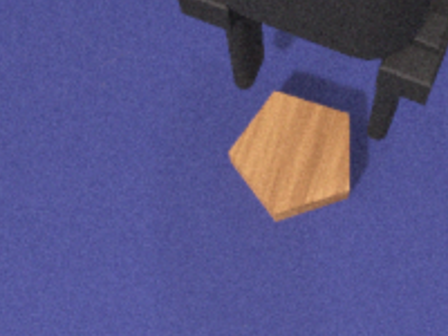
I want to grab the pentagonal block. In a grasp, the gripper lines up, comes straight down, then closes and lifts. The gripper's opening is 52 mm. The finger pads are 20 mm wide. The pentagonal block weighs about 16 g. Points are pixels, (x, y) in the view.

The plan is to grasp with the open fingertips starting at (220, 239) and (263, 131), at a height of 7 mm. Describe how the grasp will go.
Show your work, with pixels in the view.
Way in: a finger hits the pentagonal block at (287, 125).
Answer: A finger hits the pentagonal block on the way in.
